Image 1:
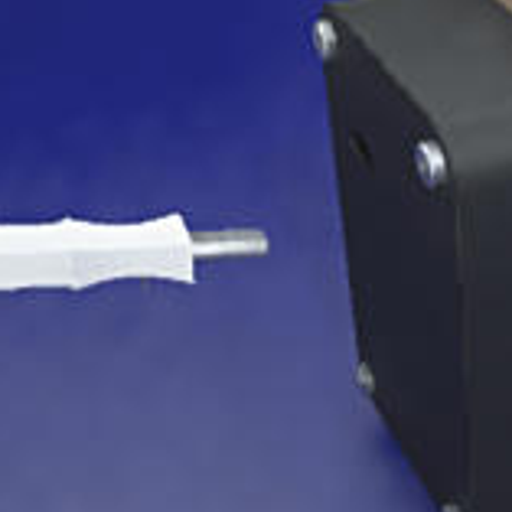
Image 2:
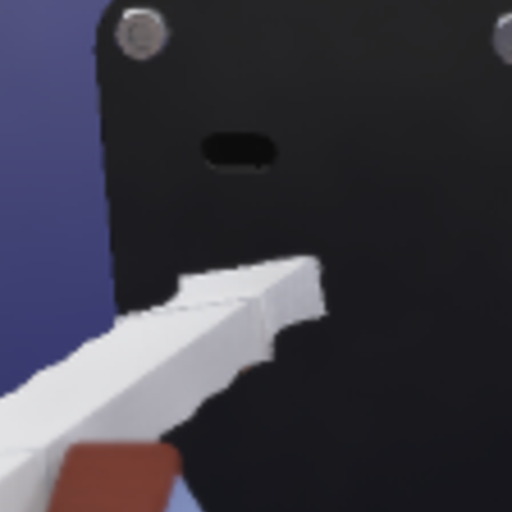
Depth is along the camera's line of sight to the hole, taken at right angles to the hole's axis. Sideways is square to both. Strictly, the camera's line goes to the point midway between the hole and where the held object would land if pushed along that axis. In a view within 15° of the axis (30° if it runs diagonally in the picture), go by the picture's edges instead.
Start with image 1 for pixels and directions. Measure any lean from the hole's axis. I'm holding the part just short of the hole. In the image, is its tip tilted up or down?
Down

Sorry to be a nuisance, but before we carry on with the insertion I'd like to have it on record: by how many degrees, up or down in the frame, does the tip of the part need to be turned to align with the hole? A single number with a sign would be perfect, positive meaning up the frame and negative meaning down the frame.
+11°

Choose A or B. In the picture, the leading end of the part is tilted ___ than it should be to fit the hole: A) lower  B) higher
A

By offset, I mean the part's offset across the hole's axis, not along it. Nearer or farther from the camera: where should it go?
farther

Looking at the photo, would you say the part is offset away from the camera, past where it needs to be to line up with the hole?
No

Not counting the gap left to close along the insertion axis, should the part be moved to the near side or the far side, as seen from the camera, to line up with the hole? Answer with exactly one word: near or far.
far

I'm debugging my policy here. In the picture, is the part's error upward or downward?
Downward

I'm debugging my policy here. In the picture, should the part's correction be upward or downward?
Upward
